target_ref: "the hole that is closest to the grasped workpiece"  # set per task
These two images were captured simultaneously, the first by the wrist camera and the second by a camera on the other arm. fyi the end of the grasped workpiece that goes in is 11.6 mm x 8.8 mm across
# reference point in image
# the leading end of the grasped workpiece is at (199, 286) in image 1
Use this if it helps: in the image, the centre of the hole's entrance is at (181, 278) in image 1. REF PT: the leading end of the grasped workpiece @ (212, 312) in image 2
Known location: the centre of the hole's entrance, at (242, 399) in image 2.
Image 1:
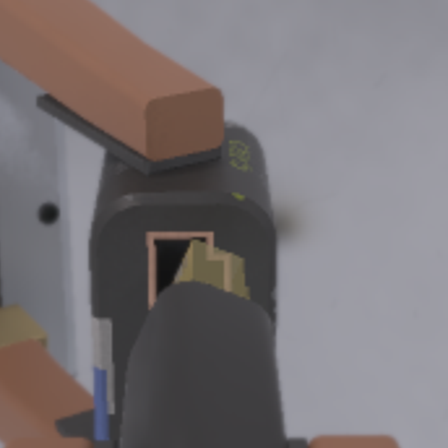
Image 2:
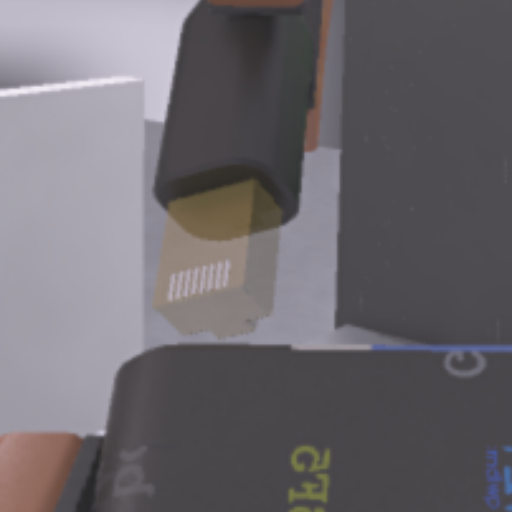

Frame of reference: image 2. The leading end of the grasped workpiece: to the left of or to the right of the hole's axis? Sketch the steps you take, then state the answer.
Tip at (212, 312), hole at (242, 399)
Gap along the axis ≈ 11.9 mm
Pushed straight in, it lands at (199, 410)
Its miss has a component of 41.2 px left
Scale that way ≈ 9.69 px/mm
Offset = 41.2 / 9.69 = 4.3 mm
So: left

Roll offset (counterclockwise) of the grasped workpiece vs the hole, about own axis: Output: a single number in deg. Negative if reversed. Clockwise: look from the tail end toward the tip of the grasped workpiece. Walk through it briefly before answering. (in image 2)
Across its tip, its midline runs from (167, 323) to (258, 301)
Matched to the hole, that would run from (159, 312) to (264, 313)
So it's rolled about 23° clockwise
So: -23

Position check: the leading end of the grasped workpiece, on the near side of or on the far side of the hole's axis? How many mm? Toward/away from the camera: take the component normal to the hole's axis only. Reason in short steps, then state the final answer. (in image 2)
Image 2: tip at (212, 312), hole at (242, 399)
Image 1: tip at (199, 286), hole at (181, 278)
Let g be the gap along the axis, d the offset away from image 2's camera, and s the offset to the right in image 2
s ≈ -4.3 mm
In image 2 it looks 9.1 mm out along the axis: 0.89 g - 0.47 d - 0.01 s = 9.1
In image 1 it looks 2.3 mm across the axis (right is positive): 0.98 d + 0.2 s = 2.3
Solving: g = 11.9 mm, d = 3.2 mm
So: far side, 3.2 mm

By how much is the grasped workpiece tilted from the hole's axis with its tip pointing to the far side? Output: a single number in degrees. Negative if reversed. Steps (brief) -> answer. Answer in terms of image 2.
Tip at (212, 312)
30 mm back along its center line: (238, 109)
If it were straight, that would be at (238, 109)
The difference has a component of 0.0 px to the far side
At about 5.16 px/mm, that's 0.0 / 5.16 = 0.0 mm
Its tail end leans asin(0.0 / 30) = 0° that way
So: 0

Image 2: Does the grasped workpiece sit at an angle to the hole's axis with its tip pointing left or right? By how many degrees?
0°
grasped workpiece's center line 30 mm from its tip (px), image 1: (200, 420)
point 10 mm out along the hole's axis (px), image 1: (180, 314)
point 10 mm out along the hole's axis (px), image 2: (251, 316)
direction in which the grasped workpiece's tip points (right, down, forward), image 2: [-0.02, 0.77, -0.64]
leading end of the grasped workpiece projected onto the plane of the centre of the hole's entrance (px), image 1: (199, 246)
